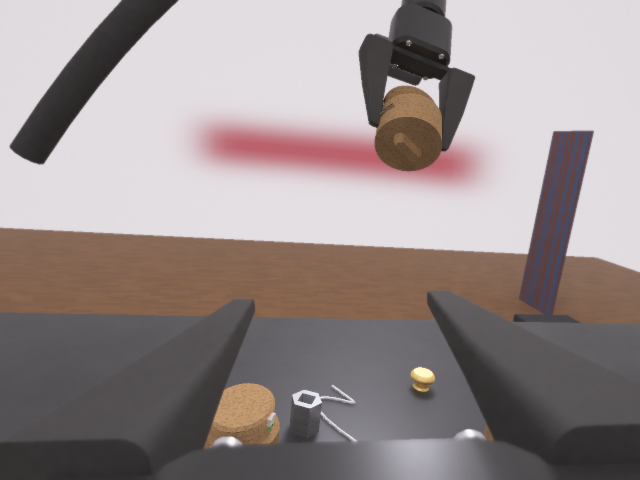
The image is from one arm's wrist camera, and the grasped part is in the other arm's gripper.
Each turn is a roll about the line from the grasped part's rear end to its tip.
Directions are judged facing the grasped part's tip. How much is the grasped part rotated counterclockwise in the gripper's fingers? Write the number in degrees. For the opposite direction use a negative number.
-24

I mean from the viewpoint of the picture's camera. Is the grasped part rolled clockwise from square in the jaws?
yes
